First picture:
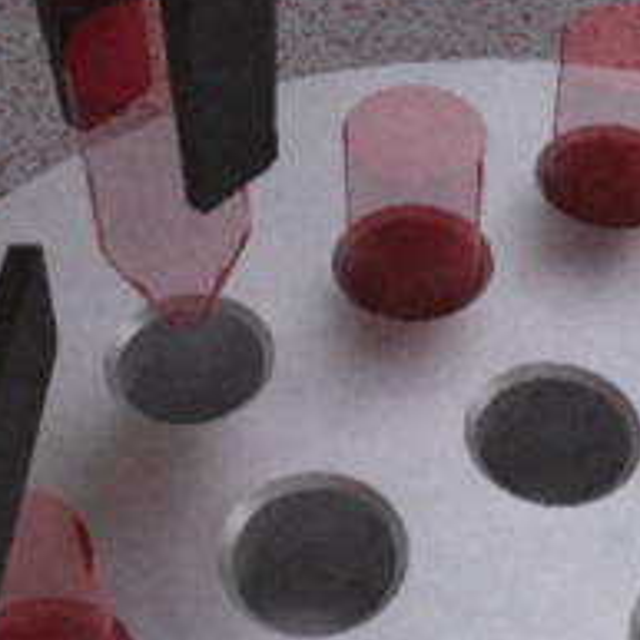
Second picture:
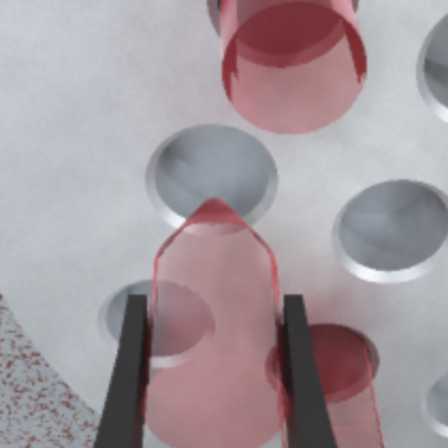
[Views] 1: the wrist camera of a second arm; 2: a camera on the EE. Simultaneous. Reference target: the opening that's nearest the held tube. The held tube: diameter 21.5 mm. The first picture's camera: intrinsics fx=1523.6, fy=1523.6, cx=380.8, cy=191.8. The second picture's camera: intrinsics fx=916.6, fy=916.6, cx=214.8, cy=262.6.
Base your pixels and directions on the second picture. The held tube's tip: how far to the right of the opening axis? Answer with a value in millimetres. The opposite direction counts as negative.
0.6
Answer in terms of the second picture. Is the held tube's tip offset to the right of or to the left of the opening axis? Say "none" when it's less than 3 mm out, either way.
none
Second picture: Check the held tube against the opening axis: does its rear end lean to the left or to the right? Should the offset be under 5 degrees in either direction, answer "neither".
neither
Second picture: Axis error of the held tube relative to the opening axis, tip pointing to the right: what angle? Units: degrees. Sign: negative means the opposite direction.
0
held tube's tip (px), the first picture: (187, 319)
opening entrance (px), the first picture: (189, 357)
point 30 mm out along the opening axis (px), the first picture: (169, 218)
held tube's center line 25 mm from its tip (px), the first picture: (170, 199)
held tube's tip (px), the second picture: (214, 208)
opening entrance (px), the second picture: (211, 182)
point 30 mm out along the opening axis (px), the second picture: (211, 277)
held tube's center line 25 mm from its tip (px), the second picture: (215, 292)
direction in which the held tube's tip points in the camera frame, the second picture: [0.00, -0.61, 0.79]
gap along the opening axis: 9.2 mm
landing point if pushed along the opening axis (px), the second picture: (214, 182)
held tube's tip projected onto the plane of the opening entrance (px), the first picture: (192, 359)
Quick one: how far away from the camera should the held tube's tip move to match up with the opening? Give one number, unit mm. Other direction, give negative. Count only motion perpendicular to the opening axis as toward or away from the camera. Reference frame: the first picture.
0.5
